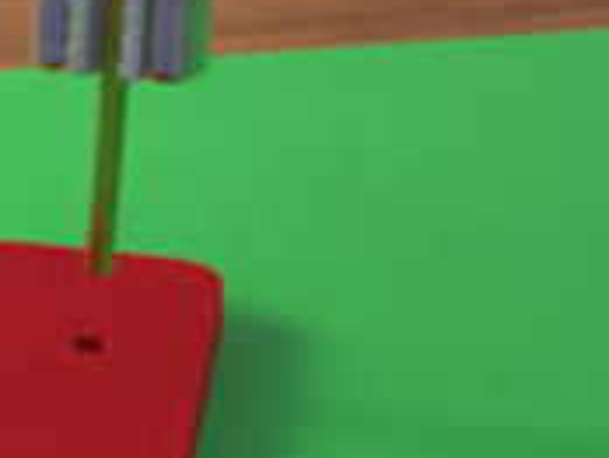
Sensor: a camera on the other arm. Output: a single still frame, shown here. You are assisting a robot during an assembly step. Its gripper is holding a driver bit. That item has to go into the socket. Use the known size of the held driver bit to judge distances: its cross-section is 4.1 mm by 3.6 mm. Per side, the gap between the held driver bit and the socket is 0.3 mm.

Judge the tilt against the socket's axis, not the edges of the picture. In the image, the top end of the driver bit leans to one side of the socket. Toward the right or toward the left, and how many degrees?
Toward the right, 3°

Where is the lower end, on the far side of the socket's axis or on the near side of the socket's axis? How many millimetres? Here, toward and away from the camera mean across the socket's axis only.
5.1 mm to the far side

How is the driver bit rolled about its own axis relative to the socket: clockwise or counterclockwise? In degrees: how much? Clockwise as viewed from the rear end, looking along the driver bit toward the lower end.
Hard to tell from this view: somewhere between 23° clockwise and 29° counterclockwise. A closer look or another angle would help.

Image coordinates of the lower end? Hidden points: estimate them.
(98, 271)

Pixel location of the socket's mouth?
(91, 343)

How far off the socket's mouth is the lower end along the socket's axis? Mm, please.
8.0 mm

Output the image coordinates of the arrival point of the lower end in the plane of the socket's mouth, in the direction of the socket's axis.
(96, 326)
